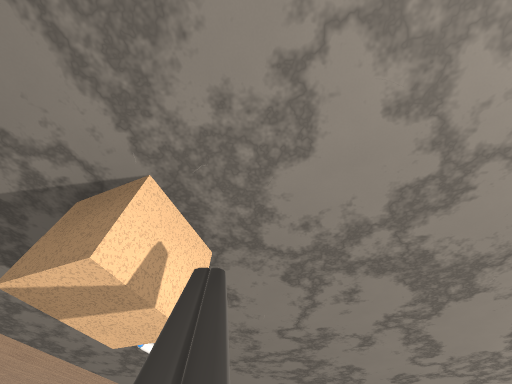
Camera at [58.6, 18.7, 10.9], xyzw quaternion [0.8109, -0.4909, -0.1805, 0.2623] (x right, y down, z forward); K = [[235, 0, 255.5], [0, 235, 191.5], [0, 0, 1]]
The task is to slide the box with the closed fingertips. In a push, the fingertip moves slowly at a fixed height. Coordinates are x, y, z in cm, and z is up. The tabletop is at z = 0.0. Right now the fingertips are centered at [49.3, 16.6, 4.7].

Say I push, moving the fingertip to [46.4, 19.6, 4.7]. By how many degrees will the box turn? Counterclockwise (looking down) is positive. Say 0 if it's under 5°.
8
